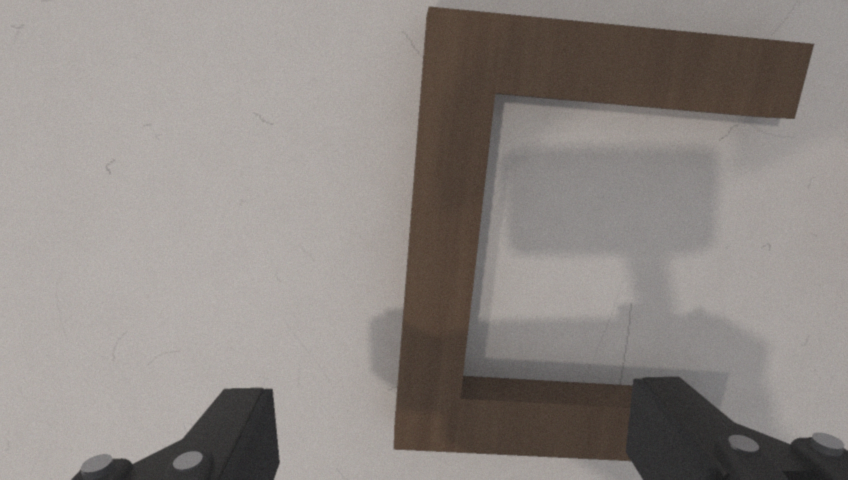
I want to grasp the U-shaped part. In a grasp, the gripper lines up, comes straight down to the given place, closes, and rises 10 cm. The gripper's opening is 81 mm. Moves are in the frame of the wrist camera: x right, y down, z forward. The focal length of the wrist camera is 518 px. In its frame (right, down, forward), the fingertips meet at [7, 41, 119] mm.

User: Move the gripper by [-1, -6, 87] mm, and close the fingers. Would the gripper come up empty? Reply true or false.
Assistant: false
